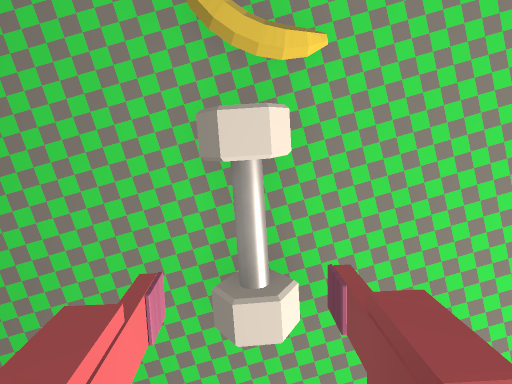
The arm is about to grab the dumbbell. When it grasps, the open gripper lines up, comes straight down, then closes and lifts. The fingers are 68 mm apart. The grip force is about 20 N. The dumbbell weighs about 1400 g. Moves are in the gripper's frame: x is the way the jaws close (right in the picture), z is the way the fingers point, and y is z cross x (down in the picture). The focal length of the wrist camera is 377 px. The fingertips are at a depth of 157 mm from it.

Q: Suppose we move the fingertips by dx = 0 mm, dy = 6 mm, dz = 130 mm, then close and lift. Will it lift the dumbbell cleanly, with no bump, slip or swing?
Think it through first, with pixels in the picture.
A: Open fingertips: [199, 229] and [288, 225]
Their height above the table: 37 mm
Way in: clear.
The fingers overlap it by 5 mm from their tips.
They meet a corner or a slope.
That's too steep for friction to hold.
Answer: No
